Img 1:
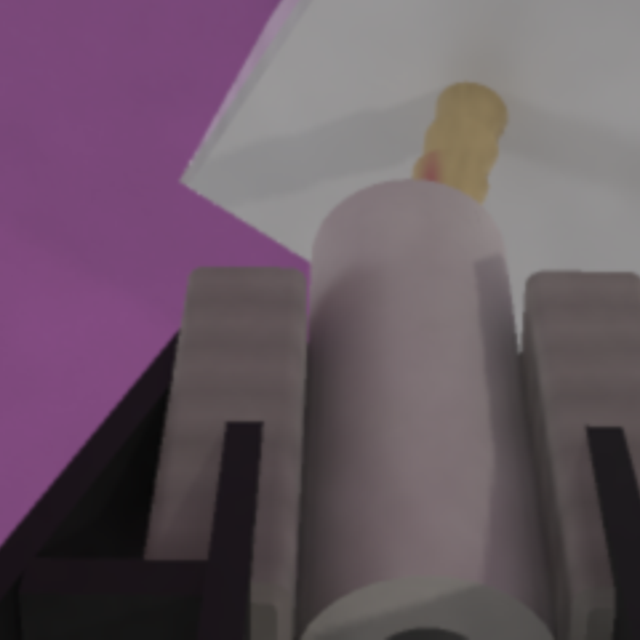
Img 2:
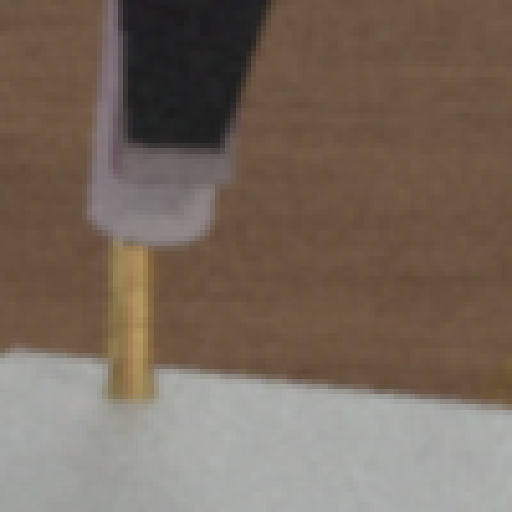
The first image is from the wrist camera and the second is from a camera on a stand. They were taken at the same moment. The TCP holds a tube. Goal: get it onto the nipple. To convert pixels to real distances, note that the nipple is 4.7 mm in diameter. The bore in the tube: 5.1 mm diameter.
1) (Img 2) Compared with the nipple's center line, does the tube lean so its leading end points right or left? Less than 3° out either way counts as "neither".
left
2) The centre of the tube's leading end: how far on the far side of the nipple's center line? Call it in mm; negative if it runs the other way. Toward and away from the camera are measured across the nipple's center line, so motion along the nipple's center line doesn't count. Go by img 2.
0.7
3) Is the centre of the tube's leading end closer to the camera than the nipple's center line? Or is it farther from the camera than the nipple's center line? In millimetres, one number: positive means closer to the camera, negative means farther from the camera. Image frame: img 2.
-0.7
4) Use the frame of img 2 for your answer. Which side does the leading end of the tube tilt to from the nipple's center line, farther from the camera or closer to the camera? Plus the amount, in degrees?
farther, 14.2°
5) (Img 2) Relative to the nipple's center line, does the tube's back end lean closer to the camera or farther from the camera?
closer
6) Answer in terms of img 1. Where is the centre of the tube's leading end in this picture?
(408,256)
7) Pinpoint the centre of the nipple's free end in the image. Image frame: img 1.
(426,255)
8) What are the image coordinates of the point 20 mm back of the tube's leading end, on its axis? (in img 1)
(421,556)
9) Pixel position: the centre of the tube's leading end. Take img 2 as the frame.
(149,220)
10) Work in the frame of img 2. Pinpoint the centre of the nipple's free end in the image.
(133,242)
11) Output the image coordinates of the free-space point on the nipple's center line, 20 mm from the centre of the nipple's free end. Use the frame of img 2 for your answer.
(137,10)
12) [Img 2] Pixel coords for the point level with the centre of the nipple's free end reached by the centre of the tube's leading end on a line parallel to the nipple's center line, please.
(148,241)
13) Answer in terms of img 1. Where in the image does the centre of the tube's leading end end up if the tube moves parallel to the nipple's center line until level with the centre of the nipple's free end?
(415,235)
